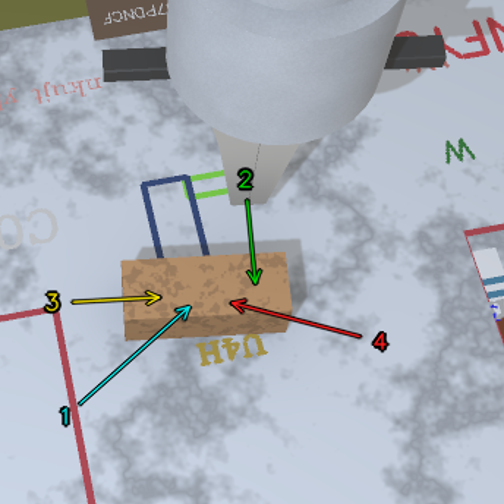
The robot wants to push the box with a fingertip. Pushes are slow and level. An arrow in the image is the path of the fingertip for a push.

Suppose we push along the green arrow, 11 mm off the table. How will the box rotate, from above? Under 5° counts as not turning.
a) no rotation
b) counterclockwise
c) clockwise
c
